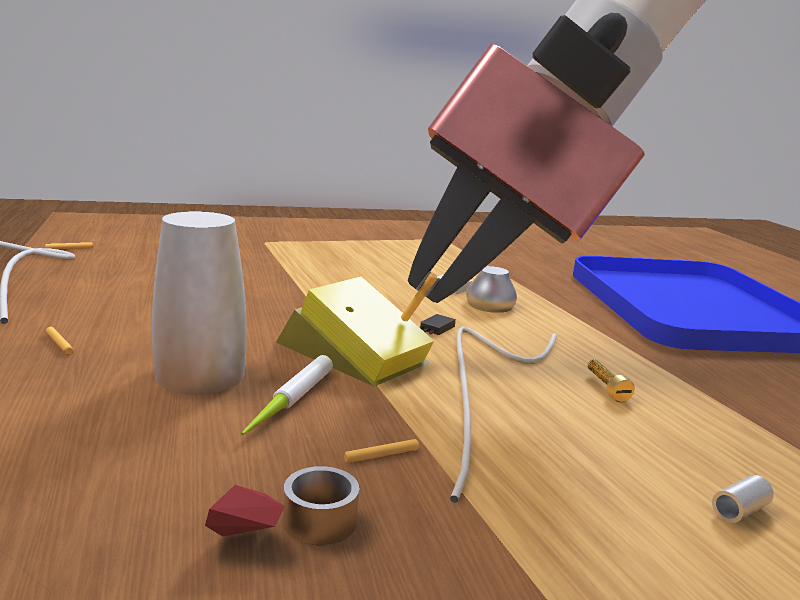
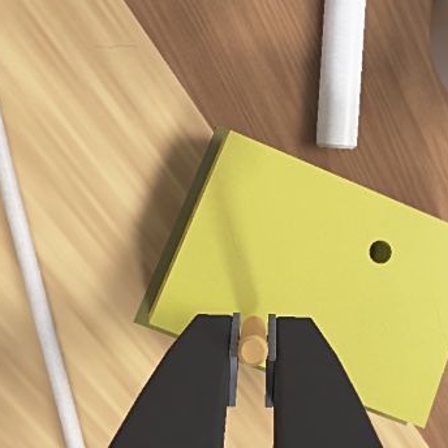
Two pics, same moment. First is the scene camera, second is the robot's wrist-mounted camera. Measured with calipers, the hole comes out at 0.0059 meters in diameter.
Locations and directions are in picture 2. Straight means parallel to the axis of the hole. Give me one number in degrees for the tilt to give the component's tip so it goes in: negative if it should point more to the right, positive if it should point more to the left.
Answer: +8°

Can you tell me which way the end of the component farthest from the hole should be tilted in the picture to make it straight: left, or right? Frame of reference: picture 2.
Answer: Right
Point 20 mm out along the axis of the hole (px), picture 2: (408, 254)
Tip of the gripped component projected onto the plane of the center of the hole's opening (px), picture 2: (252, 326)

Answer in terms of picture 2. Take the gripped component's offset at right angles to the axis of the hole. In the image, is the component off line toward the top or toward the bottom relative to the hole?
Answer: Toward the bottom

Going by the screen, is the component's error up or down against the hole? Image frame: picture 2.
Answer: The error is down on the screen.
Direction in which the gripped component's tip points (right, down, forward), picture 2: [-0.06, 0.15, 0.99]
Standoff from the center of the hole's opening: 2.4 mm
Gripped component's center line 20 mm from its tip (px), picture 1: (419, 297)
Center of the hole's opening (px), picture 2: (380, 252)
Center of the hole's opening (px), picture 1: (349, 309)

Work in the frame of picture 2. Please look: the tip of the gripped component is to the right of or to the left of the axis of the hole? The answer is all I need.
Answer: Left

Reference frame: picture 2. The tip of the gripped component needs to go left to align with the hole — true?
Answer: No
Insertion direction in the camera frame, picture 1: [-0.35, 0.78, 0.52]
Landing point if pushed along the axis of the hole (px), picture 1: (402, 322)
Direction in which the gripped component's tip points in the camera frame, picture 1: [-0.47, 0.69, 0.55]
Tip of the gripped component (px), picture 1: (403, 319)
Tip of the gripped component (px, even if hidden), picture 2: (253, 327)
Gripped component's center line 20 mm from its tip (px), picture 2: (253, 338)
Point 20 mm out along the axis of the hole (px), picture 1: (360, 284)
